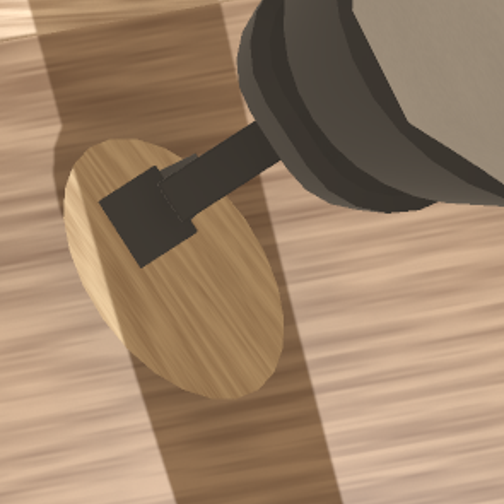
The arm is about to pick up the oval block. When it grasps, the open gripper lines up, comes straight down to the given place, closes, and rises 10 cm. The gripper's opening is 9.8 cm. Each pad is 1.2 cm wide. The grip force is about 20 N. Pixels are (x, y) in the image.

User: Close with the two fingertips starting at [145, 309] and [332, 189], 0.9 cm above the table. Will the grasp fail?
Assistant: Yes
